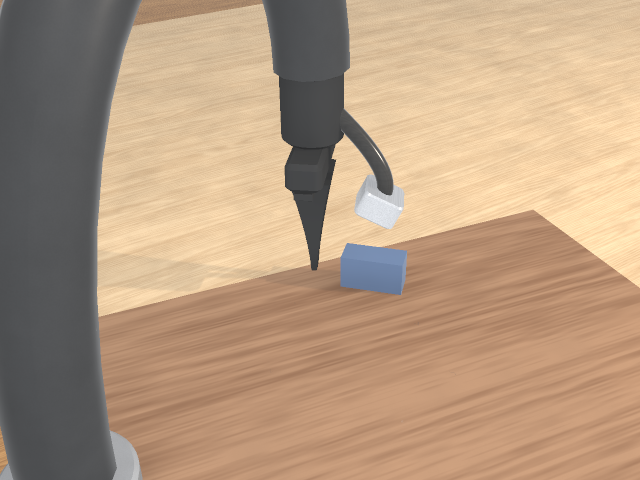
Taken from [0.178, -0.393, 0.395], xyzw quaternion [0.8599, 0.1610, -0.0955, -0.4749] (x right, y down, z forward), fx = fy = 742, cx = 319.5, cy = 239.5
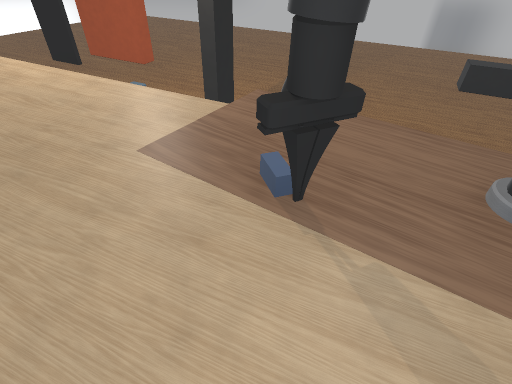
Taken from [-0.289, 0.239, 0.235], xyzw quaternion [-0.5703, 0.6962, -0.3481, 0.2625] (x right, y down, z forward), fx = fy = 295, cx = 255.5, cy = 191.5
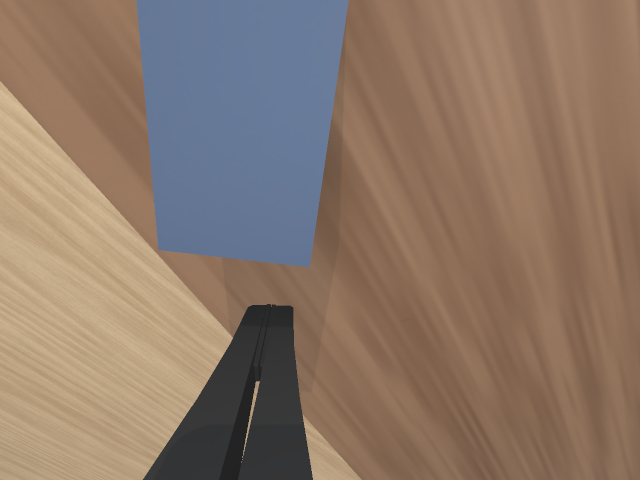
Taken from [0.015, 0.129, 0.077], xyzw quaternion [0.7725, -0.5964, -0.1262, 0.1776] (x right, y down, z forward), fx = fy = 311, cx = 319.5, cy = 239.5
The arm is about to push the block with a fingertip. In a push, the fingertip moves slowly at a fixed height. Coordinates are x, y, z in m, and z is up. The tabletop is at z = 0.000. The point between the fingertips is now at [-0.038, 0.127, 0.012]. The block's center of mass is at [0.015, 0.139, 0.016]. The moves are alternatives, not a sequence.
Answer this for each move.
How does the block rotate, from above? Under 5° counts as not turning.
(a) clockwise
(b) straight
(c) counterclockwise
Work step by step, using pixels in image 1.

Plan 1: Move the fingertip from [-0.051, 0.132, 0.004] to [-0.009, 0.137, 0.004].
Center of mass: [373, 268]
Path: [303, 269] to [347, 275]
Looking along the push, its line passes 0.001 m left of the center of mass.
That leaves almost no lever to turn it.
Answer: b

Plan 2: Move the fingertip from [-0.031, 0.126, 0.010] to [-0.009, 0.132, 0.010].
Center of mass: [373, 268]
Path: [320, 271] to [346, 272]
The line of the push goes through the center of mass.
That leaves almost no lever to turn it.
Answer: b
